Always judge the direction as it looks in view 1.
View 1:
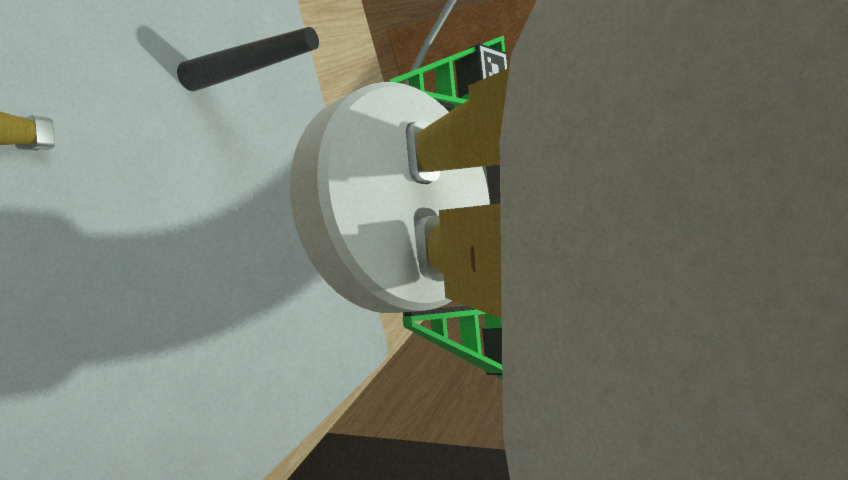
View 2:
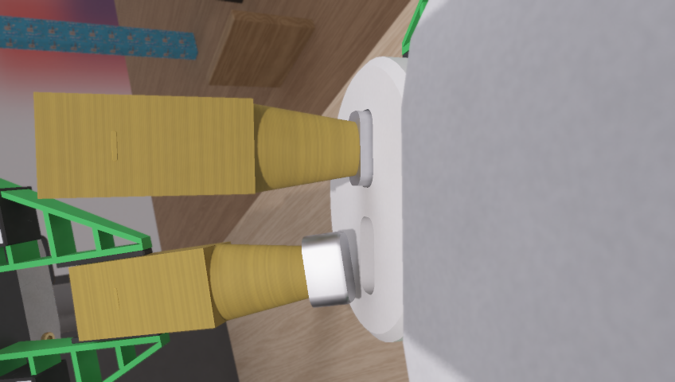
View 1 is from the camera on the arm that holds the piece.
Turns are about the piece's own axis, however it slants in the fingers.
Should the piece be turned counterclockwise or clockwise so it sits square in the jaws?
Clockwise

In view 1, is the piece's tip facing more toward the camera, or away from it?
Away
